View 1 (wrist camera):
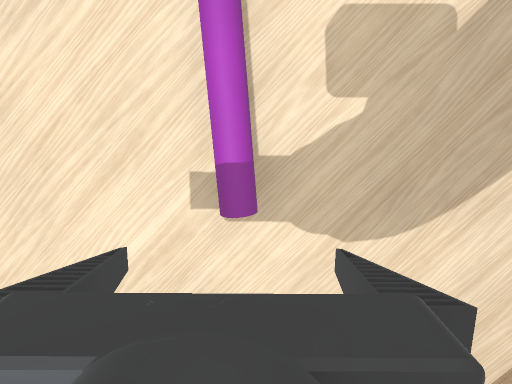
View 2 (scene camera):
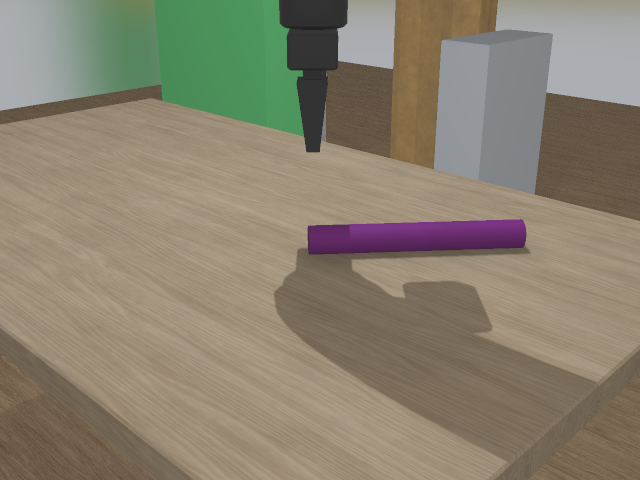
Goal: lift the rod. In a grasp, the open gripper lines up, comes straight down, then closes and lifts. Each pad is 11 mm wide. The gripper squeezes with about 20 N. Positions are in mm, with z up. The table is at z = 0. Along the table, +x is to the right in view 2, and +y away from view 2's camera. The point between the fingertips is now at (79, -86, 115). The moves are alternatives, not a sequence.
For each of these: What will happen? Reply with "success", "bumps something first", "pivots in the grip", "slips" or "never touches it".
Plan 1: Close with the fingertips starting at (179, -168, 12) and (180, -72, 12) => bumps something first
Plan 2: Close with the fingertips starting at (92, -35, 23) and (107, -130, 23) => slips
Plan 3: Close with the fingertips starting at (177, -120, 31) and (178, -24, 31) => never touches it
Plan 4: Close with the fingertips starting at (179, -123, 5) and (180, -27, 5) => success
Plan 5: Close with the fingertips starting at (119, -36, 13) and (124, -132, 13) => success
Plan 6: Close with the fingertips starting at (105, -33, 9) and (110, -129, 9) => success
